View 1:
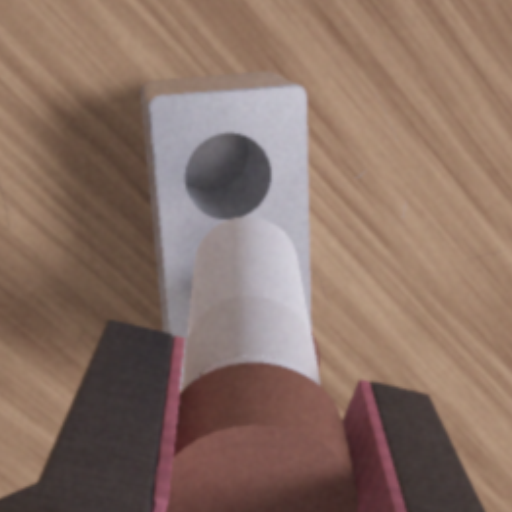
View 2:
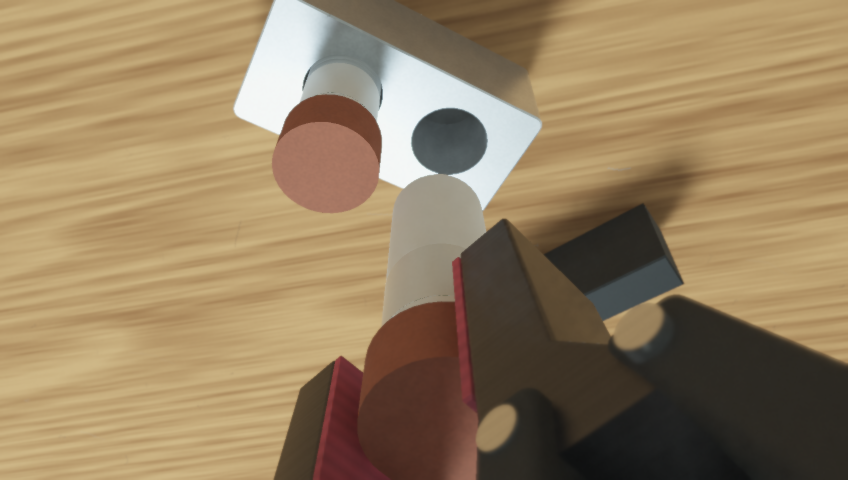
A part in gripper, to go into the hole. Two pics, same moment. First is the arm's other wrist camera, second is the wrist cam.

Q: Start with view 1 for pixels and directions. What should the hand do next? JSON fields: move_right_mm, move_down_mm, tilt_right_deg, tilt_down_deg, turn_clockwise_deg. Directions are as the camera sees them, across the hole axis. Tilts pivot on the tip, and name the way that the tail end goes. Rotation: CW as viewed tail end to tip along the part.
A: {"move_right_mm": 4.0, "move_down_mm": -6.9, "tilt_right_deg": 10, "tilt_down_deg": -5, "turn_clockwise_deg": 0}

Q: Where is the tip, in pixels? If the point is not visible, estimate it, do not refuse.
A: (245, 262)

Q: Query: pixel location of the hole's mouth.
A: (228, 177)

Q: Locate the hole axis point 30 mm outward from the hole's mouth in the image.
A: (252, 209)

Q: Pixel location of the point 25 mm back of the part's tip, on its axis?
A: (248, 325)

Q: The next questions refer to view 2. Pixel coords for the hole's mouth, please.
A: (449, 142)

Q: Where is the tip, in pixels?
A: (437, 213)

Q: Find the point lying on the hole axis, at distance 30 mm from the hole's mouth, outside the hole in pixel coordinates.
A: (452, 204)

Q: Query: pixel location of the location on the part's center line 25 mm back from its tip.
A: (439, 268)

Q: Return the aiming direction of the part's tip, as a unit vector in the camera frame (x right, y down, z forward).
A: [0.00, -0.45, 0.89]

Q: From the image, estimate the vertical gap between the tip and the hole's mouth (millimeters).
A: 44

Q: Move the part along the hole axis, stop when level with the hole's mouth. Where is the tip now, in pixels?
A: (435, 120)

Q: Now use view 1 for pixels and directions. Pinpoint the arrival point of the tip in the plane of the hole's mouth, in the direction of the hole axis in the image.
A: (212, 205)
